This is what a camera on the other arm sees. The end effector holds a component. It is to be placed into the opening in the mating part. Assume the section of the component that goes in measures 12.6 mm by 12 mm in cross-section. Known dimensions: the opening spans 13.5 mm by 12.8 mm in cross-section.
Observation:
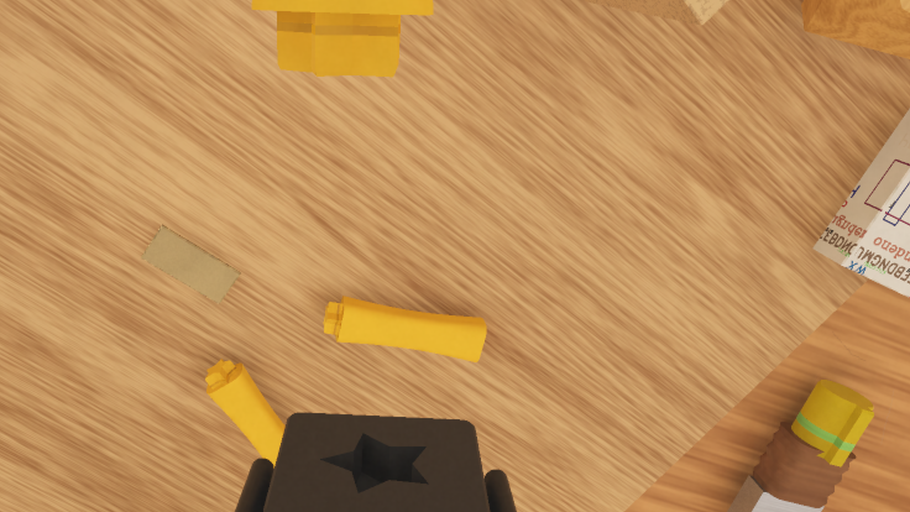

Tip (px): (343, 71)
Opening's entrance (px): (379, 462)
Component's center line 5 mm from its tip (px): (344, 18)
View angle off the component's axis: 85°
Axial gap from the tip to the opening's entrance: 44.3 mm
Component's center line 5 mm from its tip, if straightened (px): (344, 18)
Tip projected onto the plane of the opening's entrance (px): (335, 458)
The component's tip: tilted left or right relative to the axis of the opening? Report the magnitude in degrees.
0°
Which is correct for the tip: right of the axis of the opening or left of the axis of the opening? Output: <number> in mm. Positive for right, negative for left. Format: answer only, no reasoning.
-5.2
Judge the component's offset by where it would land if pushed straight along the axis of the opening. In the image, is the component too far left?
Yes
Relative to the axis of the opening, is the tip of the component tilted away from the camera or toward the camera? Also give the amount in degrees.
0°
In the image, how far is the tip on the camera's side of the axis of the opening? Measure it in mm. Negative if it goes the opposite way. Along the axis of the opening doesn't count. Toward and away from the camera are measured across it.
-0.5
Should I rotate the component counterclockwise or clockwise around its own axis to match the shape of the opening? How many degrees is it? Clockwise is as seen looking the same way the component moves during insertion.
Counterclockwise, 2°
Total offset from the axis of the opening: 5.2 mm
